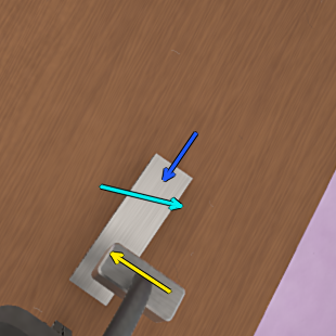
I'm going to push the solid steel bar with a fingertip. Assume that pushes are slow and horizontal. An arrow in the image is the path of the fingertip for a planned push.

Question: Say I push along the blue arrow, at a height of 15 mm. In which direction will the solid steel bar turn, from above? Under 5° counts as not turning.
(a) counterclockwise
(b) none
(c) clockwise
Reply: b
